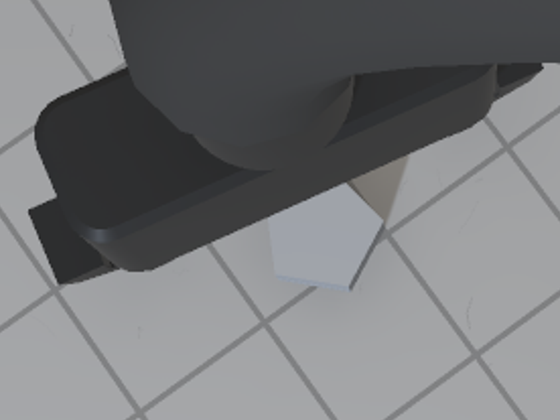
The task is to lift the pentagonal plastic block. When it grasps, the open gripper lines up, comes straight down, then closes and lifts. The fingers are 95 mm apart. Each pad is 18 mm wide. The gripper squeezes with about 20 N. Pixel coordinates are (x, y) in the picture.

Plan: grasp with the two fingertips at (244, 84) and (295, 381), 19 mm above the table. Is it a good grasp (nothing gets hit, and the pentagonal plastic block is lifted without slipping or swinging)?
No
